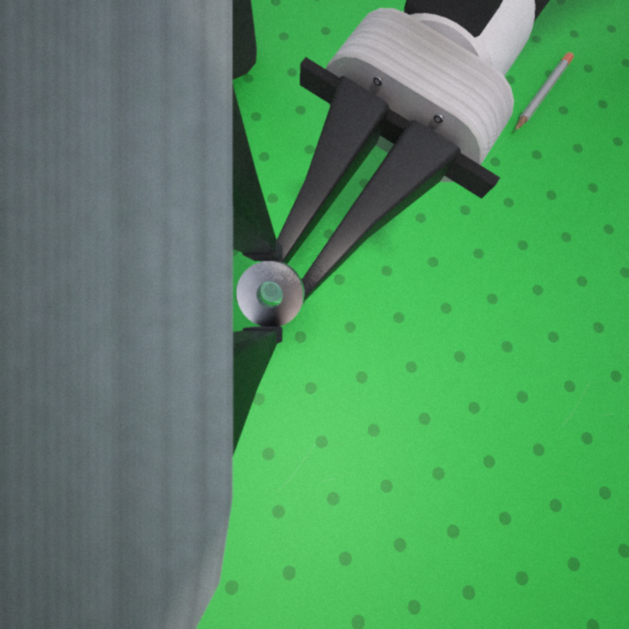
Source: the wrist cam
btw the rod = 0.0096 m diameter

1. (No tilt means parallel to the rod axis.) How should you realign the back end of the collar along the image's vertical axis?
Tilt it up

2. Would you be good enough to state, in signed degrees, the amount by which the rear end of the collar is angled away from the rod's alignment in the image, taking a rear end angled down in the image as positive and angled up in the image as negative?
+11°

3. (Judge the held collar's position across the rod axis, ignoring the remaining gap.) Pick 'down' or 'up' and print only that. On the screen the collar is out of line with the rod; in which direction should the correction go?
up

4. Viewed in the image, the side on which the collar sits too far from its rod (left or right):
Right

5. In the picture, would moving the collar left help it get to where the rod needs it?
Yes
